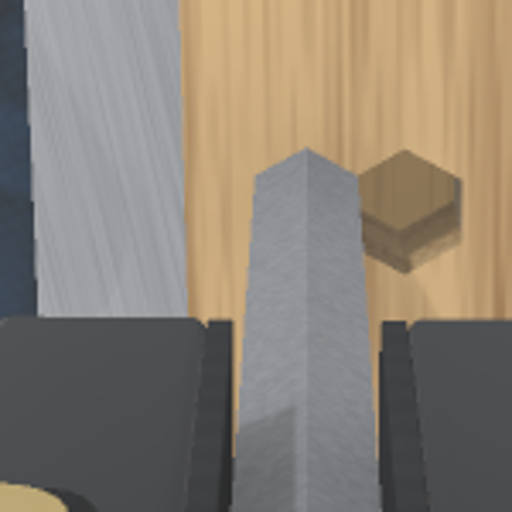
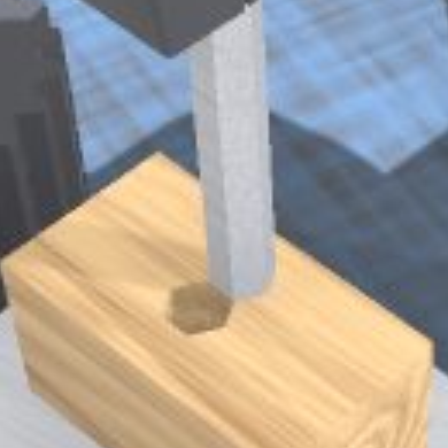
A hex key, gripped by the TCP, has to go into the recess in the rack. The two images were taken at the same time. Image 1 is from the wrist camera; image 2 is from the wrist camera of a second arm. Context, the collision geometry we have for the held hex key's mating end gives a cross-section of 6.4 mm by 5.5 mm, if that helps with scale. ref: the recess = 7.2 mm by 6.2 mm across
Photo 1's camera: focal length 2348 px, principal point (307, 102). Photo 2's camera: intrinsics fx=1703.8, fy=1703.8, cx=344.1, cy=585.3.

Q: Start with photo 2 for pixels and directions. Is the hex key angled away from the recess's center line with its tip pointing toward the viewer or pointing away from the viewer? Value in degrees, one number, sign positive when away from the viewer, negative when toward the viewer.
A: 0

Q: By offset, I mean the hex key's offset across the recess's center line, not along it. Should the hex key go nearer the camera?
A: Yes

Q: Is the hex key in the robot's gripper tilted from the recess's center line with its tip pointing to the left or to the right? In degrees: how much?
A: 0°

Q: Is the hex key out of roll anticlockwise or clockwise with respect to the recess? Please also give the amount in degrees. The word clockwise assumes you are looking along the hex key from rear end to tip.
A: Clockwise, 1°

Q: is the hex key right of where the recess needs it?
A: yes
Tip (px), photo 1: (306, 202)
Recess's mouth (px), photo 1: (405, 212)
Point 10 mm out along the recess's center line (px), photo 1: (413, 275)
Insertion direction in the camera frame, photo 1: [0.00, -0.27, 0.96]
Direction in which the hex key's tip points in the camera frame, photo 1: [0.00, -0.27, 0.96]
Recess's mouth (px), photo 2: (197, 307)
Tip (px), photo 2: (243, 279)
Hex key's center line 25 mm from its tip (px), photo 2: (227, 66)
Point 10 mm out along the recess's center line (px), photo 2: (189, 230)
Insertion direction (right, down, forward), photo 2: [0.00, 0.55, 0.84]
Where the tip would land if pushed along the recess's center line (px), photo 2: (243, 281)
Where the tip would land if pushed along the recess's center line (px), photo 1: (306, 201)
